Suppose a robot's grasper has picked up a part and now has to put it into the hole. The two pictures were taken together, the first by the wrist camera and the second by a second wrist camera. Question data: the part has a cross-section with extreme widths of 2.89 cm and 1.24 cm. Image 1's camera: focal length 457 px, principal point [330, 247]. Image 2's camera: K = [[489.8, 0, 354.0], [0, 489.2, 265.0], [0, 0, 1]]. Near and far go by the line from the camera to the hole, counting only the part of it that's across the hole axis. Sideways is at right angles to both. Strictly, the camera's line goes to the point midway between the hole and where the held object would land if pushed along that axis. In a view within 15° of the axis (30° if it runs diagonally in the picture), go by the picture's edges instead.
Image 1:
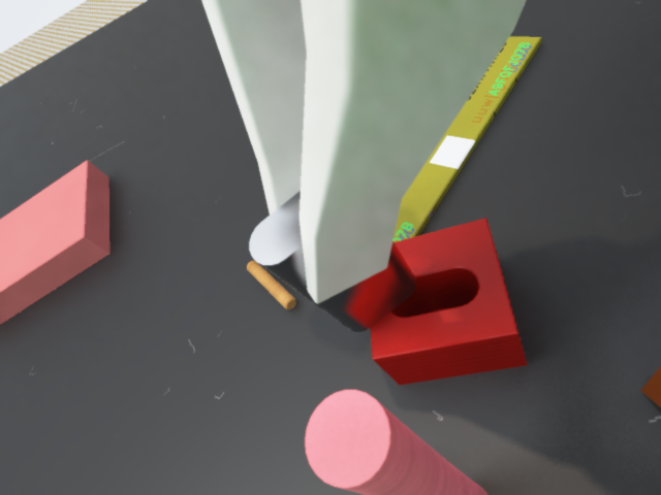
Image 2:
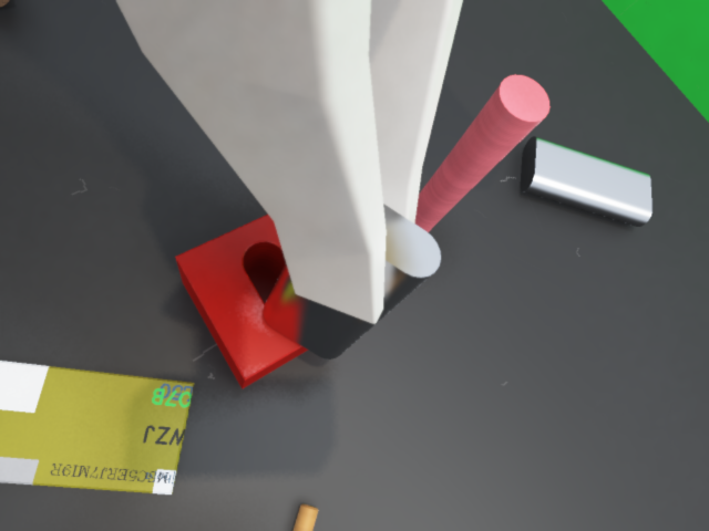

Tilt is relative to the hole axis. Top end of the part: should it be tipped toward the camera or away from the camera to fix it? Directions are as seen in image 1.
away
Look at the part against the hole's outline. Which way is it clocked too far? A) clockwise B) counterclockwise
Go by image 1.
B
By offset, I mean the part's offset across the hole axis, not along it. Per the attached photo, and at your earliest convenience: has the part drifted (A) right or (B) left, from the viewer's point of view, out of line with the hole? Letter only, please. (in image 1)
B
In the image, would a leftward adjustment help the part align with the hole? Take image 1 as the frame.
No
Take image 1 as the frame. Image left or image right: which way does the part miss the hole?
Image left
